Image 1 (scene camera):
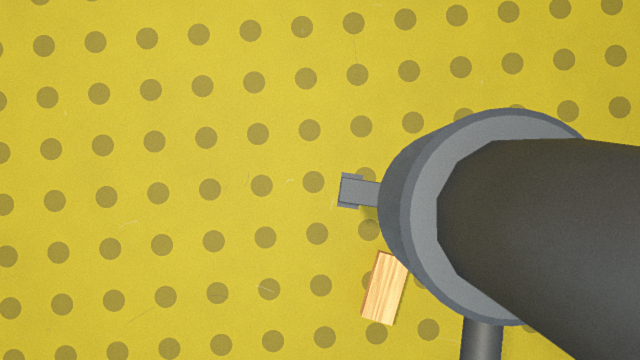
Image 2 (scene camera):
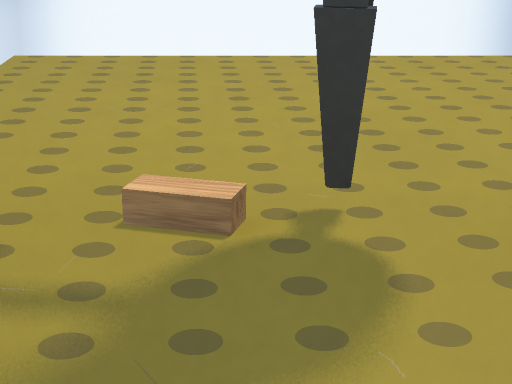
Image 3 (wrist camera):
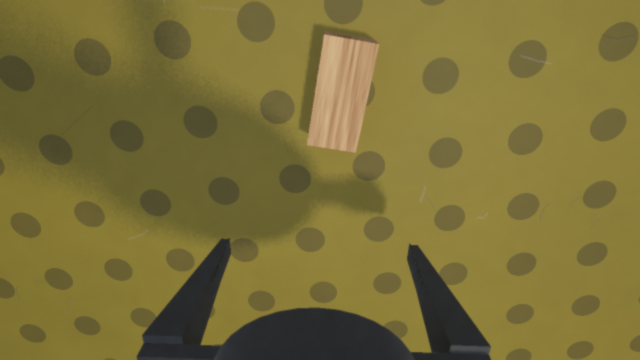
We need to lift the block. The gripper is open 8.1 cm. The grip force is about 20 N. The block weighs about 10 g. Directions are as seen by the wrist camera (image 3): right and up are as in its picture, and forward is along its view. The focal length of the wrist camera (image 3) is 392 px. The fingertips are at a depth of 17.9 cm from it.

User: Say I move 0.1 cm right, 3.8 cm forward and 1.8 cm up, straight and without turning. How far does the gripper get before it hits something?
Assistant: About 3.4 cm

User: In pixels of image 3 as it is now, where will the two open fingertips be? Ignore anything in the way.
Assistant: (247, 201) and (393, 206)

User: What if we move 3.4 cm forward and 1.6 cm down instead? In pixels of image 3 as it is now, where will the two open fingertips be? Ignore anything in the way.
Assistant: (244, 264) and (393, 269)

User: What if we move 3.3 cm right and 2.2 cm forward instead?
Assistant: (305, 238) and (462, 243)

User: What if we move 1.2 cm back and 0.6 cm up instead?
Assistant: (224, 237) and (414, 243)

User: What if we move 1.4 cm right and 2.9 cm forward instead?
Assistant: (269, 236) and (422, 241)

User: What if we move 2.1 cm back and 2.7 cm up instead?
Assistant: (218, 188) and (419, 194)

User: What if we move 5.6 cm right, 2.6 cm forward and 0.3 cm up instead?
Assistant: (348, 231) and (503, 236)

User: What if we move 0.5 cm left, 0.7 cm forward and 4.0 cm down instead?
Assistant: (222, 328) and (392, 333)
